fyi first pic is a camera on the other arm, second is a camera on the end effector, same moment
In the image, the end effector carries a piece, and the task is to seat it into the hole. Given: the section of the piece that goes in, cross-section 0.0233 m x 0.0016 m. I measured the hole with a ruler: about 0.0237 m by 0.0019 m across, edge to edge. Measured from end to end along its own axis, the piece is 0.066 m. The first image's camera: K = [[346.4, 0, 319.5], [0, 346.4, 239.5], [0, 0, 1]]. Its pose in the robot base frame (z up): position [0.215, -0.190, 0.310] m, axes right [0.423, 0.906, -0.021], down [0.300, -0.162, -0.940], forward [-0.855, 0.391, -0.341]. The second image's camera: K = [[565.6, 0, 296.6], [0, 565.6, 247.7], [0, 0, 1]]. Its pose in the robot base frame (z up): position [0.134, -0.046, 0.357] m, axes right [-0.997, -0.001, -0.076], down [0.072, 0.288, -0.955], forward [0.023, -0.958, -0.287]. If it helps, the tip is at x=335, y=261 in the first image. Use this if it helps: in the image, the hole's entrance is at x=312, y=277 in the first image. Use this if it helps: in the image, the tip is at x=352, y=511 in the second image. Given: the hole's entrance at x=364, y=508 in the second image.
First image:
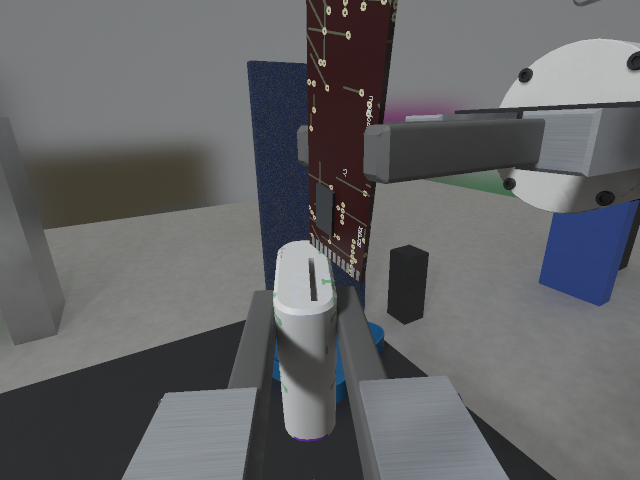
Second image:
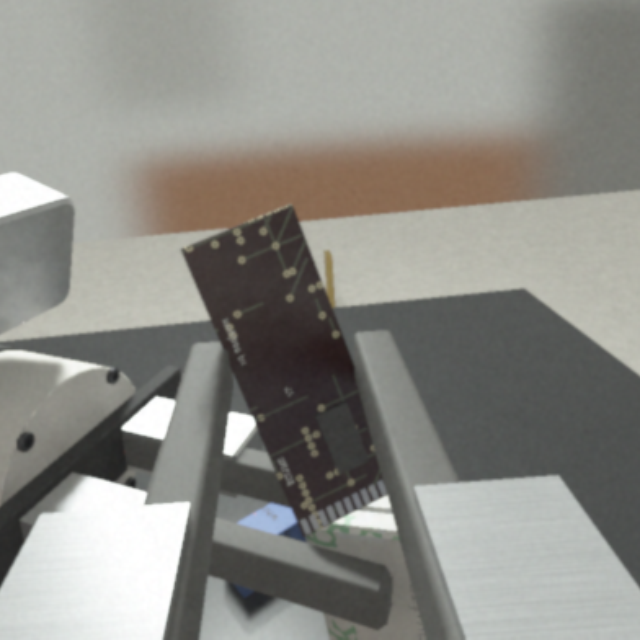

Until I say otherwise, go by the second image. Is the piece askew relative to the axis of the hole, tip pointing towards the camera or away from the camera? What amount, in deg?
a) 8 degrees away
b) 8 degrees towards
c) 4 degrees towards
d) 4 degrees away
c

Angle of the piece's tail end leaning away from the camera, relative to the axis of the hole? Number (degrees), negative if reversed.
4

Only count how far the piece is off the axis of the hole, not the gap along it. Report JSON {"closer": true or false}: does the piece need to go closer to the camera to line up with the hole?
{"closer": false}

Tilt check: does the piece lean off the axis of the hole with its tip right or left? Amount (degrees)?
Right, 10 degrees

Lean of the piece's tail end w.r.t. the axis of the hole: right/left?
Left

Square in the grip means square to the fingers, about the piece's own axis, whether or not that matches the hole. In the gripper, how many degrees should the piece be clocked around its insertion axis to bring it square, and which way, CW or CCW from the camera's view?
10° CW

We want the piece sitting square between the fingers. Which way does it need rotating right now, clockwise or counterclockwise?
It needs rotating clockwise, by 10°.

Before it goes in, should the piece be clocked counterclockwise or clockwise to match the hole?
clockwise

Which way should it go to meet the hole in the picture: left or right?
Right

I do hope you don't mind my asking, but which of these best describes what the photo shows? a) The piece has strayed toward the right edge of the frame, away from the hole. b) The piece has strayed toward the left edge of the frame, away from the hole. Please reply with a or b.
b
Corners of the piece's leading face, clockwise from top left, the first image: x=309, y=243, x=313, y=241, x=364, y=281, x=360, y=284
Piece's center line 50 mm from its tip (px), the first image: x=343, y=85
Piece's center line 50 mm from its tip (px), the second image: x=266, y=300
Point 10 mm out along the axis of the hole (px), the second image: x=356, y=470
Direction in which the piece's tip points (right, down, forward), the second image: [0.36, 0.92, 0.17]
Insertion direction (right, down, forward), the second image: [0.20, 0.95, 0.24]
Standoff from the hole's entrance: 5.2 mm
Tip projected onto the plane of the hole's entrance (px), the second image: x=356, y=531
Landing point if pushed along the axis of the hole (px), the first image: x=335, y=275

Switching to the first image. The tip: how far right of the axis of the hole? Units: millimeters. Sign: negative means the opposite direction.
7.0

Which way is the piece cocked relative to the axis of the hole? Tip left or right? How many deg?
Left, 1 degree

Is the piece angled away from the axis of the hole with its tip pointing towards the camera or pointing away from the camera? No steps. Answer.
Away
